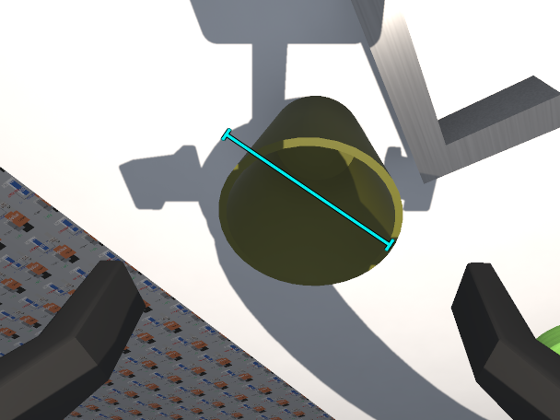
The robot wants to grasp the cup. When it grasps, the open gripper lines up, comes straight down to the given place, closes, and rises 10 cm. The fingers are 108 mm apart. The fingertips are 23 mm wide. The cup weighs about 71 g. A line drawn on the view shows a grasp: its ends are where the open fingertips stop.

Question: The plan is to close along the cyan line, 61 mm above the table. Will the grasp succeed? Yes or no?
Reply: Yes
